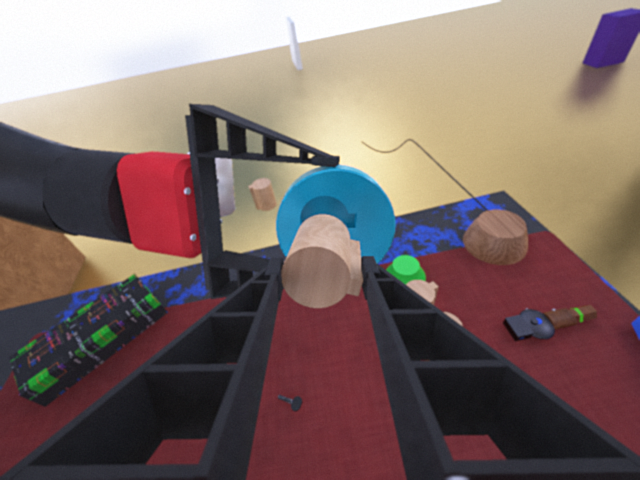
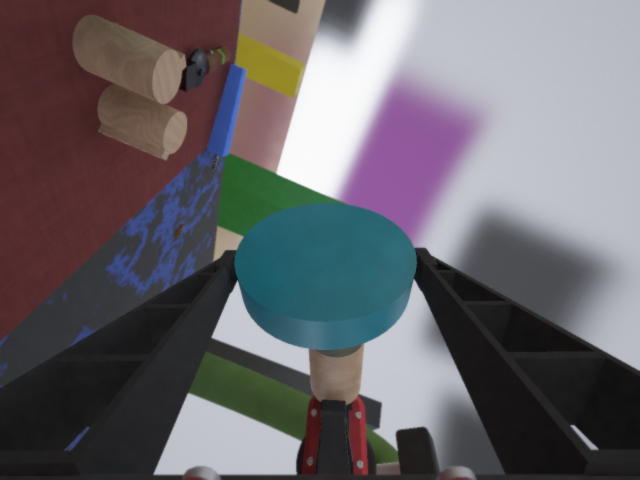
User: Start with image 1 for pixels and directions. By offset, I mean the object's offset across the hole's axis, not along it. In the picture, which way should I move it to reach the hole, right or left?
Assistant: right
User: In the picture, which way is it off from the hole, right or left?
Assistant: left
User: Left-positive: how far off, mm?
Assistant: 1.2 mm
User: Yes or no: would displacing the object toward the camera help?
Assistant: Yes
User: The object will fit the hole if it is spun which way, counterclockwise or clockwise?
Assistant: counterclockwise
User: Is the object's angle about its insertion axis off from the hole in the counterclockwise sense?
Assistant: No.
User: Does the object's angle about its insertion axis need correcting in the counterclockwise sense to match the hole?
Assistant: Yes.
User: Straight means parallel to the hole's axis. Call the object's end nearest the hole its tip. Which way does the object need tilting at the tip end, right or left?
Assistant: Left
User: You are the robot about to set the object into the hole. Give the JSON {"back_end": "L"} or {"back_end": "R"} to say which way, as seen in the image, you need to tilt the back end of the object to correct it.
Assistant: {"back_end": "R"}
